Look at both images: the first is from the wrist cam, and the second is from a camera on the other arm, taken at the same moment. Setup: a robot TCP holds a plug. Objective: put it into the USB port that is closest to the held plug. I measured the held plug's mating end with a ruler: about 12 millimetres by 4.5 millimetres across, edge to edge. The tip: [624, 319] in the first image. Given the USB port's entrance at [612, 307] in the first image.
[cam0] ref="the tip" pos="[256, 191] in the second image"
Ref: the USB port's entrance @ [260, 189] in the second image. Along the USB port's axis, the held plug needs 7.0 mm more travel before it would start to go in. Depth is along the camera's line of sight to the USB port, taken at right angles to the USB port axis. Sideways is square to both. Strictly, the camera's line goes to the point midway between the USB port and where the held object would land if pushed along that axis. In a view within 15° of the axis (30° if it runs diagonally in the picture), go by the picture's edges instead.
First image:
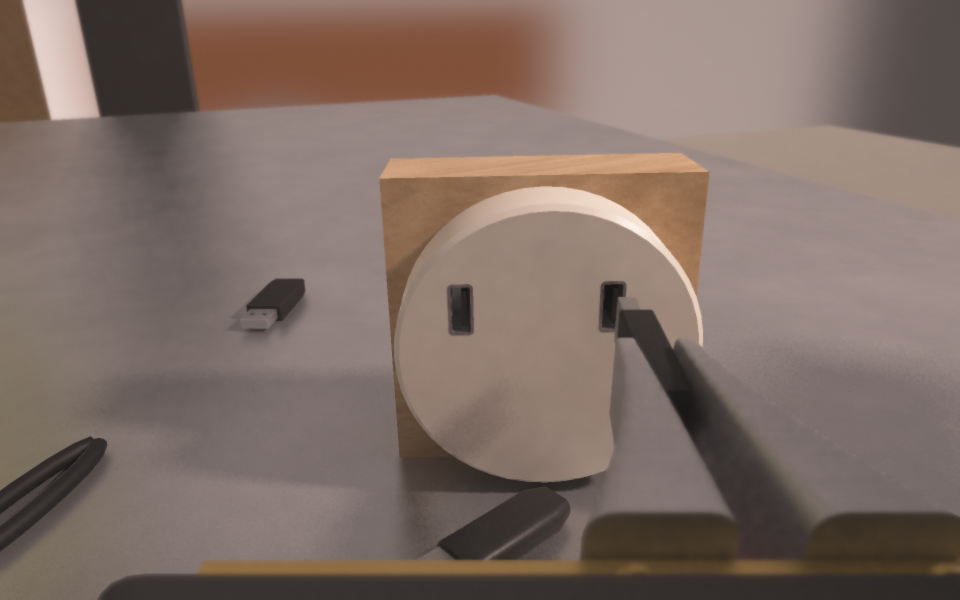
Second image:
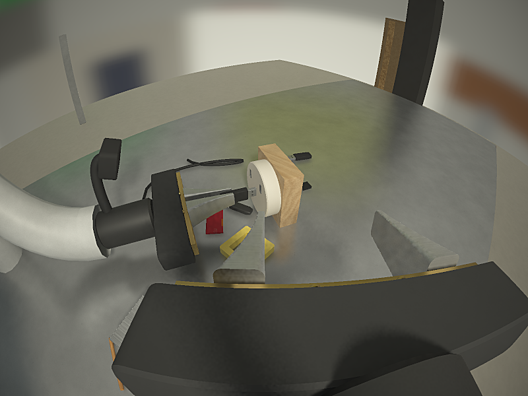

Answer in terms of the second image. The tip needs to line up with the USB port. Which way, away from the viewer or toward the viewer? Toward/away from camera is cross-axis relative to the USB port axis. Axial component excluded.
away

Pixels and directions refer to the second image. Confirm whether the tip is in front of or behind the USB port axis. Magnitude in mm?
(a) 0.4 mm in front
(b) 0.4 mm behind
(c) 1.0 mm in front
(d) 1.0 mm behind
c

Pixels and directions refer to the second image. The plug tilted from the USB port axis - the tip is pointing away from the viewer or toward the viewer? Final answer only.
toward

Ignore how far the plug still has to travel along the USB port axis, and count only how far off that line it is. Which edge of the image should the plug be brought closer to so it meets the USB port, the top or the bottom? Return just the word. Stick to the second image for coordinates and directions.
top

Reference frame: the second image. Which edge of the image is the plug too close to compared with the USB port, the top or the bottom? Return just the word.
bottom

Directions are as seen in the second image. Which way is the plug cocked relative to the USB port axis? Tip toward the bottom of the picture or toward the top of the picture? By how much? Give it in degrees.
down, 1°

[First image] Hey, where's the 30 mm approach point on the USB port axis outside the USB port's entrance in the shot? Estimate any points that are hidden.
[638, 361]

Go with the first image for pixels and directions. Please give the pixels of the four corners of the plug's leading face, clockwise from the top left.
[617, 296], [636, 296], [632, 342], [613, 341]

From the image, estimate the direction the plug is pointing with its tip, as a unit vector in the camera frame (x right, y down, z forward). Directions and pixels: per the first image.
[0.03, -0.38, 0.92]

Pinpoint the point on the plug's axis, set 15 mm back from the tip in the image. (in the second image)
[245, 193]

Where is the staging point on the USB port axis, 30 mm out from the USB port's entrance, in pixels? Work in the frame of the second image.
[238, 194]

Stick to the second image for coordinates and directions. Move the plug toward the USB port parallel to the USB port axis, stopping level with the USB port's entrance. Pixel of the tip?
[260, 190]

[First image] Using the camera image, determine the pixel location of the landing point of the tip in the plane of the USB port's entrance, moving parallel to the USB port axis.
[619, 308]
